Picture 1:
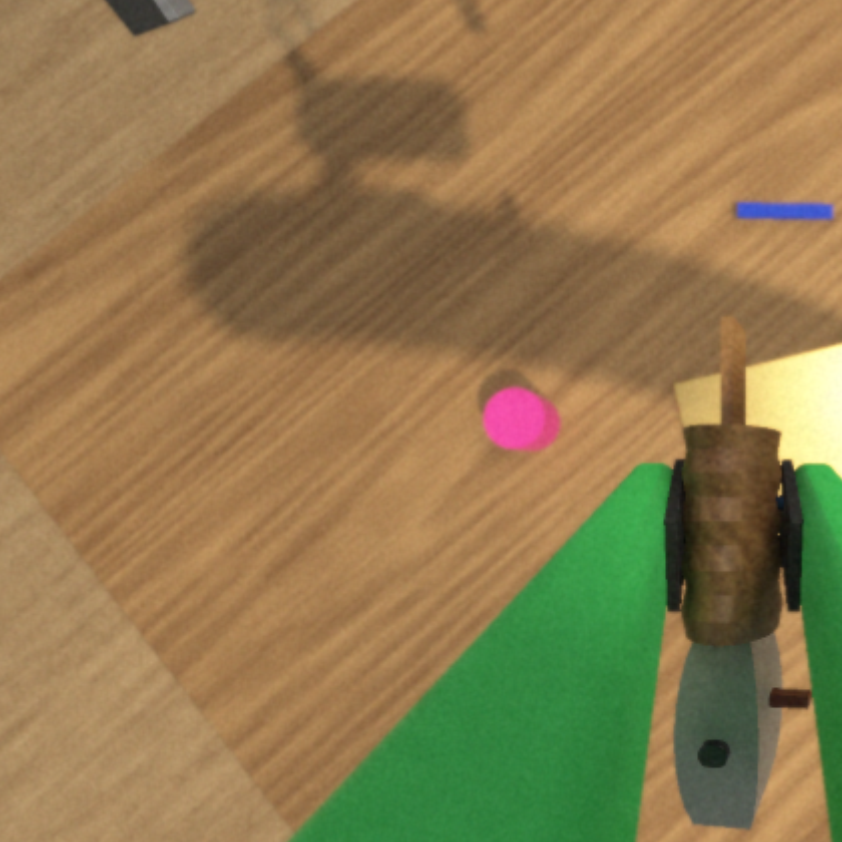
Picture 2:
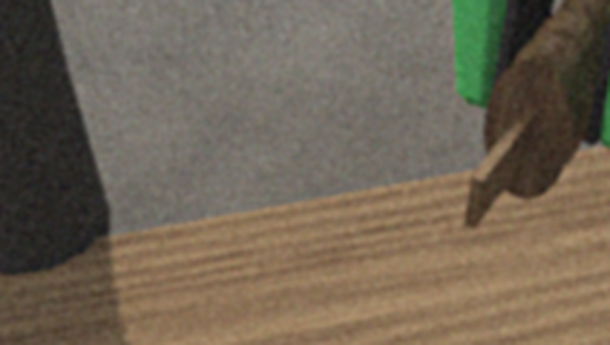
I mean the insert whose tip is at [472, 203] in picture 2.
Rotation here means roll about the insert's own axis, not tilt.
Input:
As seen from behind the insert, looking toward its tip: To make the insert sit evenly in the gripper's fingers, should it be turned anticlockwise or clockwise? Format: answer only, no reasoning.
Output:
clockwise
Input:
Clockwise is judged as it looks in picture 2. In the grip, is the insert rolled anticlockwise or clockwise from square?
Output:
clockwise
